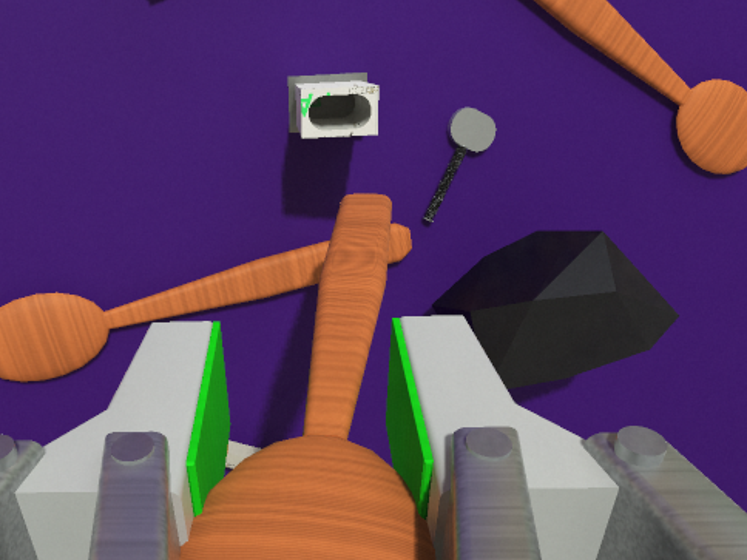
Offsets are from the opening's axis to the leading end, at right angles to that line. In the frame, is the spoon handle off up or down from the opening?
down
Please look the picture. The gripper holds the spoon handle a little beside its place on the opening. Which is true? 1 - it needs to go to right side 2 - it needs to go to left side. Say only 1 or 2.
2
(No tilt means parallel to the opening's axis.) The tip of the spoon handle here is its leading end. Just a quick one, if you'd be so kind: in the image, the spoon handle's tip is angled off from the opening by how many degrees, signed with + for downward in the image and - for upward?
-7°
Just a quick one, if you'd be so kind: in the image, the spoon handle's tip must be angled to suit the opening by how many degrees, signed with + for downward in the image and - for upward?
+7°
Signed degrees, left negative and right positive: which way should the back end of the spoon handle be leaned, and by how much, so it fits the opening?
+10°
